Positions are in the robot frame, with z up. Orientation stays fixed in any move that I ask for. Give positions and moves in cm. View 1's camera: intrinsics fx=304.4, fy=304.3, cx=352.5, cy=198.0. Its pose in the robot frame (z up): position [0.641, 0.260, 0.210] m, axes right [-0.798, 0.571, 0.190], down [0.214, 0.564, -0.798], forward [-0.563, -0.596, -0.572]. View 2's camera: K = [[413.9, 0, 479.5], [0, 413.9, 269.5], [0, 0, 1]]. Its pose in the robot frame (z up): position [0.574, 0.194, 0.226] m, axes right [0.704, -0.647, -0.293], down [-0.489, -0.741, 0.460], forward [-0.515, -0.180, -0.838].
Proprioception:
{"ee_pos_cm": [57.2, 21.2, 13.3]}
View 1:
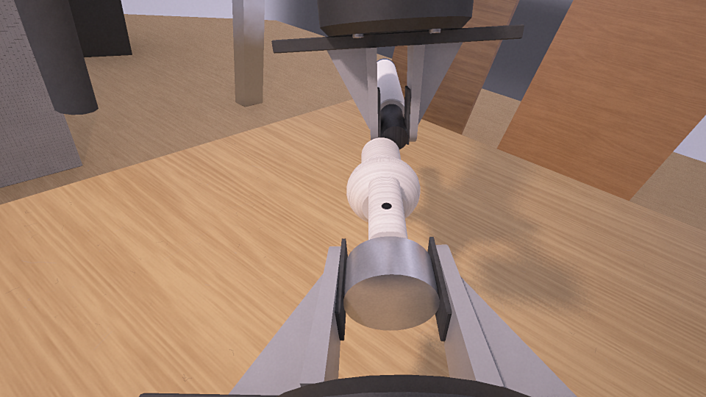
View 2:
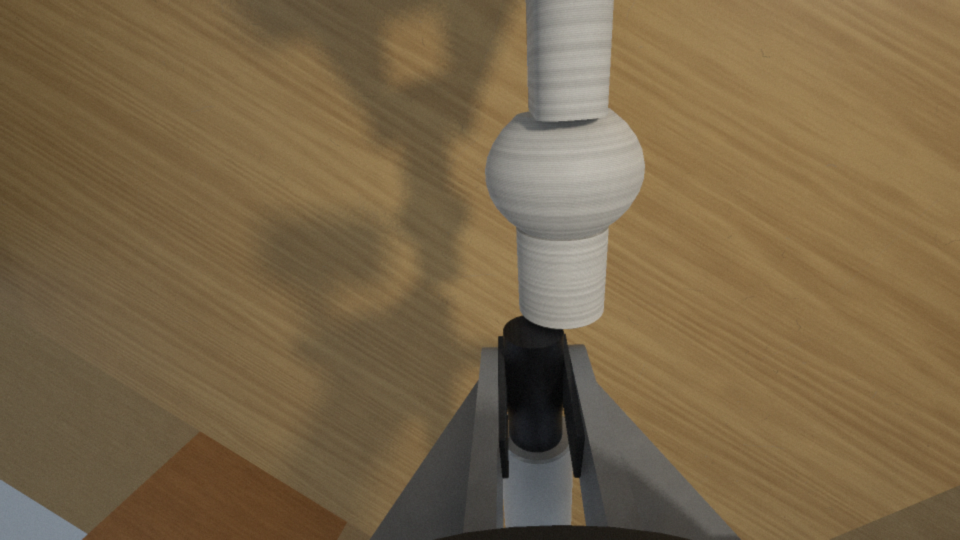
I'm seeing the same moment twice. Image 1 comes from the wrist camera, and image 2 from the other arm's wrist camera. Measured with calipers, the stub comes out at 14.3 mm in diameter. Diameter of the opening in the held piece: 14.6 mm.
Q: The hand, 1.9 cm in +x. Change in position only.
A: [1.9, 0.0, 0.0]
